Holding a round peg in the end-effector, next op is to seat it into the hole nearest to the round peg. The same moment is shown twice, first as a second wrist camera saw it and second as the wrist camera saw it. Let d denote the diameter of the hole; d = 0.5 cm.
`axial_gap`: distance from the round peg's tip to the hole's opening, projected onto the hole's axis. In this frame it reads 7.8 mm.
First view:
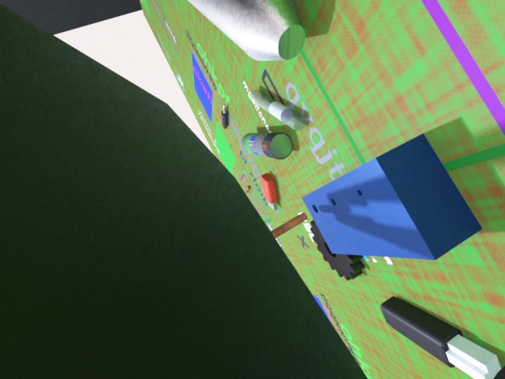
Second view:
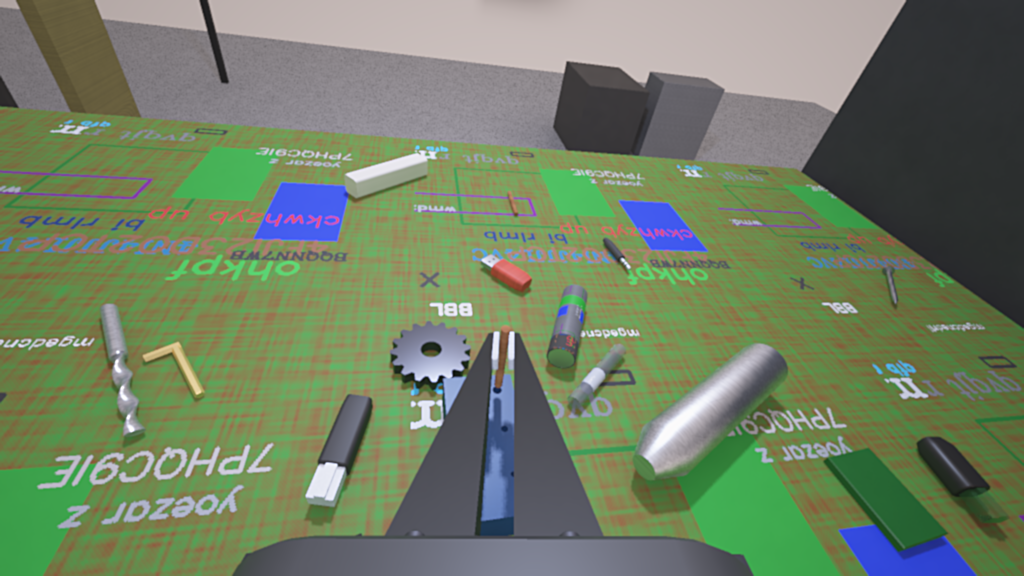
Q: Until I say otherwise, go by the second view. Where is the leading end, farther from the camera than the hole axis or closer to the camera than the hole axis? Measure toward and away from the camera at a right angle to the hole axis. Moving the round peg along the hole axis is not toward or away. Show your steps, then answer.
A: The second view: leading end at (498, 384), hole at (497, 390)
The first view: leading end at (305, 215), hole at (315, 208)
Let g be the gap along the axis, d the offset away from the second view's camera, and s the offset to the right in the second view
s ≈ 0.0 mm
In the second view it looks 2.9 mm out along the axis: 0.6 g + 0.8 d = 2.9
In the first view it looks 6.4 mm out along the axis: 0.92 g + 0.36 d - 0.15 s = 6.4
Solving: g = 7.8 mm, d = -2.3 mm
So: Closer
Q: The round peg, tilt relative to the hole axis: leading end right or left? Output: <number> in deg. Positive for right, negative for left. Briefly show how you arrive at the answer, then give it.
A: Leading end at (498, 384)
30 mm back along its center line: (503, 344)
If it were straight, that would be at (506, 344)
The difference has a component of 2.6 px left
At about 2.14 px/mm, that's 2.6 / 2.14 = 1.2 mm
Its tail end leans asin(1.2 / 30) = 2° that way, so its leading end points right
So: 2
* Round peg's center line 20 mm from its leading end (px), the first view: (273, 234)
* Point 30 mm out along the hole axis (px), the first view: (268, 233)
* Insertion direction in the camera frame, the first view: [0.88, -0.43, 0.22]
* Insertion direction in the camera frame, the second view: [-0.14, 0.76, 0.64]
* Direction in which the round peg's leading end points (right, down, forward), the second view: [-0.10, 0.76, 0.64]
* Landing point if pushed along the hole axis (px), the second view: (496, 393)
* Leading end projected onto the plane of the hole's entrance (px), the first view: (317, 209)
